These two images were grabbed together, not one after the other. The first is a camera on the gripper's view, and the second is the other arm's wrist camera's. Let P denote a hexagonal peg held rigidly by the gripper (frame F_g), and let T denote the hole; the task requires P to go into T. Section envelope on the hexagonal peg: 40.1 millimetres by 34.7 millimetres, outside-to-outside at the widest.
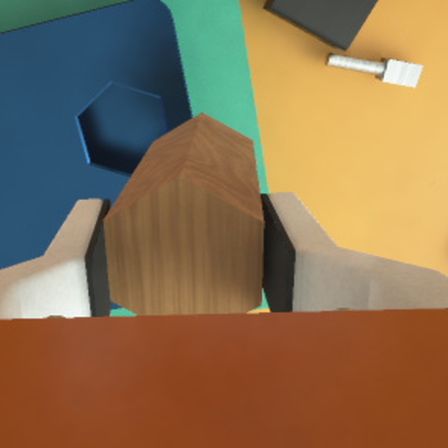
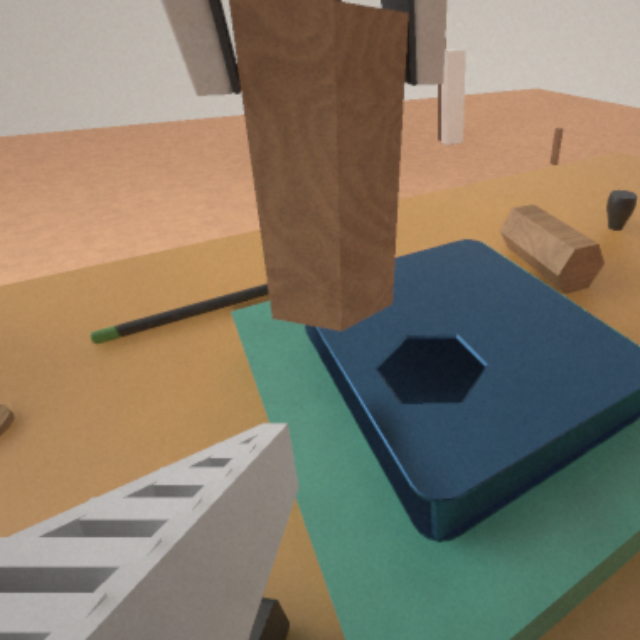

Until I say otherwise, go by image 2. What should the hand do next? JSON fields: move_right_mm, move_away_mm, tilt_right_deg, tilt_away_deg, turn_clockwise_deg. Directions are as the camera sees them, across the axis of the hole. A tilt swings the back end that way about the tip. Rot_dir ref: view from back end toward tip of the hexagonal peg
{"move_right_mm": 31.8, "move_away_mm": 0.2, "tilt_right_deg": -6, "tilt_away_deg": 0, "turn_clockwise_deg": -10}
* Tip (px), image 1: [202, 168]
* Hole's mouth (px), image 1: [123, 131]
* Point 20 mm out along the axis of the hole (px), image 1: [118, 143]
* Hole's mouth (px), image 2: [431, 365]
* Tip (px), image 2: [330, 293]
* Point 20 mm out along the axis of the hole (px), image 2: [431, 323]
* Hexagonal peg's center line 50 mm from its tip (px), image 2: [322, 124]
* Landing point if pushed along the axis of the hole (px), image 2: [344, 376]
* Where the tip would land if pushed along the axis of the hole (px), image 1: [198, 143]
